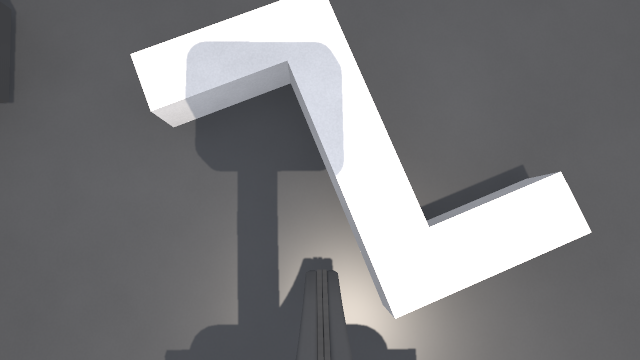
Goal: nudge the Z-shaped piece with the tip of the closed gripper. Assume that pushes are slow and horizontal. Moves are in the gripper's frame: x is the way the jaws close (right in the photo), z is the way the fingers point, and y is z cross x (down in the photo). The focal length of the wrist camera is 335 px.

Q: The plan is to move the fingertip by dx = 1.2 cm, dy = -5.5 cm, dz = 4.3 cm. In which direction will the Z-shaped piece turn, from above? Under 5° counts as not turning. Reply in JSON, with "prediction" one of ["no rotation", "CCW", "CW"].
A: {"prediction": "no rotation"}

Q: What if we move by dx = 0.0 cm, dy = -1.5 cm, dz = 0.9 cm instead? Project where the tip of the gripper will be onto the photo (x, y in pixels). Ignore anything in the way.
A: (321, 229)
